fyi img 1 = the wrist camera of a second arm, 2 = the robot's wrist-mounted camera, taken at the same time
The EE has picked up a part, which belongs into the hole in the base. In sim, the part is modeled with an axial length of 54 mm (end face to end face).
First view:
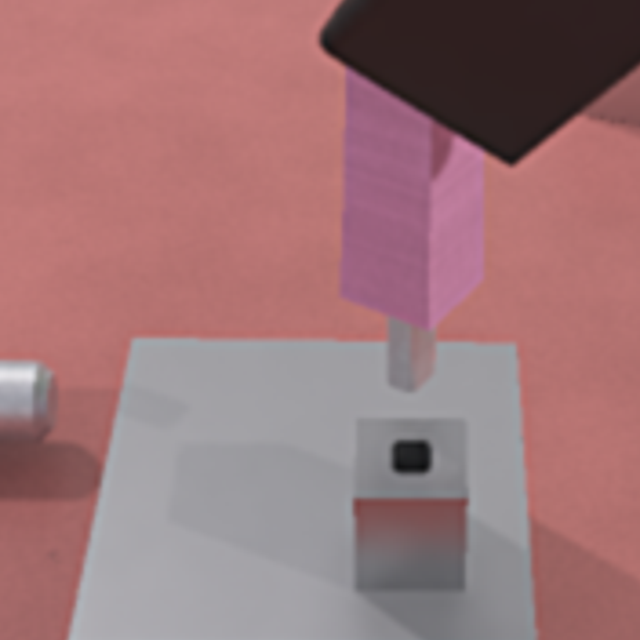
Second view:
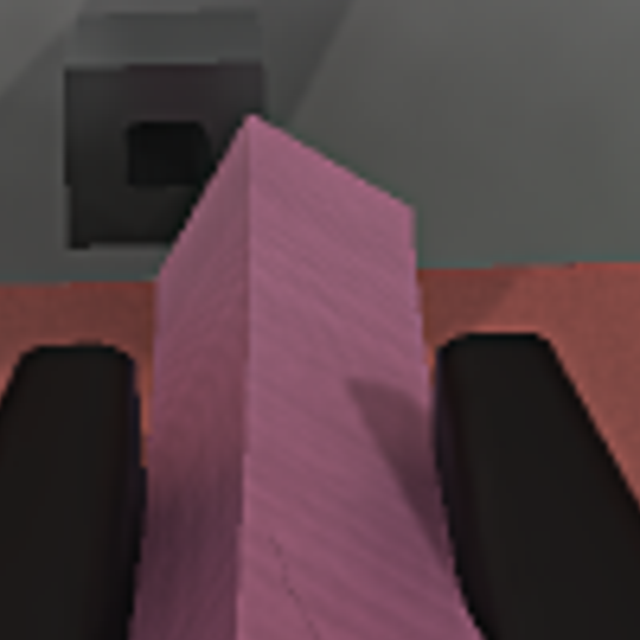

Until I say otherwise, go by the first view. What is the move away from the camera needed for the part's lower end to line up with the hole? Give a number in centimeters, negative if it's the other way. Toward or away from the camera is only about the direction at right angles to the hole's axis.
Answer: -0.62
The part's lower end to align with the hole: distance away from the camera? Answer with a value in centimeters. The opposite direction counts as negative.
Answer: -0.62
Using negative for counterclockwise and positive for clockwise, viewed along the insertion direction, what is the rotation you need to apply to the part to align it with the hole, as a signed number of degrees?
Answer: -32°
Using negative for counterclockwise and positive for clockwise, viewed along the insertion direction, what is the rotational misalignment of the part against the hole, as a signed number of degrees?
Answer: +32°
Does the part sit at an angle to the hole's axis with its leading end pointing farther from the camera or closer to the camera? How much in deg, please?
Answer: 1° farther
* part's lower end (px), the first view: (411, 377)
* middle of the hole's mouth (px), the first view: (411, 456)
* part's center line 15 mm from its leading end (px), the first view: (413, 234)
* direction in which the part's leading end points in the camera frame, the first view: [-0.08, 0.80, 0.59]
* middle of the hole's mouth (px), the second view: (165, 154)
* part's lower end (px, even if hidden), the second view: (282, 172)
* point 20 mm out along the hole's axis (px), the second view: (154, 308)
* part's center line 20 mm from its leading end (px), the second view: (286, 336)
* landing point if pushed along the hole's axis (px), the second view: (280, 147)
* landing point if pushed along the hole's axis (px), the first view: (410, 412)
